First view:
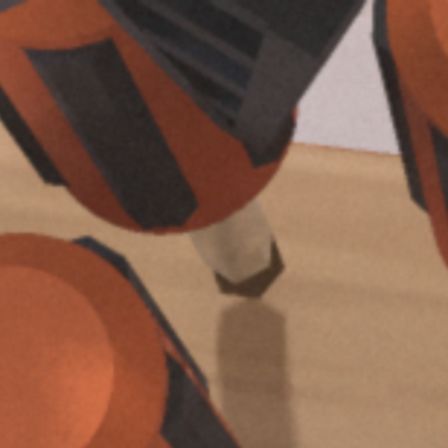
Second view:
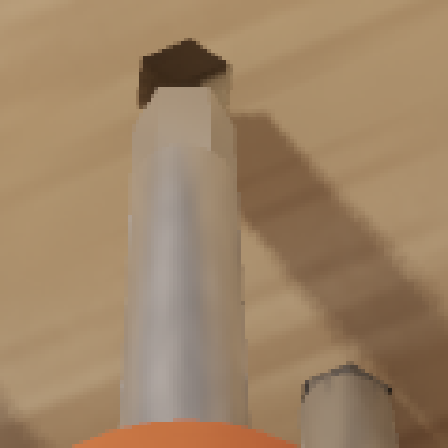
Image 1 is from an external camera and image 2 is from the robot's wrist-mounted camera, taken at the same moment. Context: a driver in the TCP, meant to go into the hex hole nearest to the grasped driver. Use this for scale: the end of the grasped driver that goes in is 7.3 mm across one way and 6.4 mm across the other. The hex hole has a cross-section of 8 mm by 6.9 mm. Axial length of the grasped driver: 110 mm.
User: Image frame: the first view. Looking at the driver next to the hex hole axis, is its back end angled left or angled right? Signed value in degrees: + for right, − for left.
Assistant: 0

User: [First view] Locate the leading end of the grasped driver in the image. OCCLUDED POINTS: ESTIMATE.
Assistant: (238, 247)

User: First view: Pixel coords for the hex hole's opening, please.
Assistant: (246, 262)

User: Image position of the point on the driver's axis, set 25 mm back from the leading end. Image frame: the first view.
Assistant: (207, 186)

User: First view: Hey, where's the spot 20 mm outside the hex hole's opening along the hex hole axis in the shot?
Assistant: (222, 216)

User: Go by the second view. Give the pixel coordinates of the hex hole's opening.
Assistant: (184, 86)

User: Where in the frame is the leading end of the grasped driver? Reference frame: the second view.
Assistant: (183, 124)

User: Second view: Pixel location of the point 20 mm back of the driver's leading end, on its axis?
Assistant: (184, 270)

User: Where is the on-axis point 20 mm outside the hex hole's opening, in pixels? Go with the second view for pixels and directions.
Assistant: (185, 221)

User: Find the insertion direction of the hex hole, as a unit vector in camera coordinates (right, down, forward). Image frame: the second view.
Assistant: [0.00, -0.30, 0.95]

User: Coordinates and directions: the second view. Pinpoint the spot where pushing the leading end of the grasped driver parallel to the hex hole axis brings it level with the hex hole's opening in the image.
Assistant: (183, 85)

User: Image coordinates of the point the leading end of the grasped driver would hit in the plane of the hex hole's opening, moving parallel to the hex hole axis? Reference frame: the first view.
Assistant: (245, 261)

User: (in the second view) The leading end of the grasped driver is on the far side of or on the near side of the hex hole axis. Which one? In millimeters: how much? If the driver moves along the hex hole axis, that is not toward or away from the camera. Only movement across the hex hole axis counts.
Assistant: 0 mm

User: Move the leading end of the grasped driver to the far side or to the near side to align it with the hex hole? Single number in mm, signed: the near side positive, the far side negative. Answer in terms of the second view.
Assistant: 0
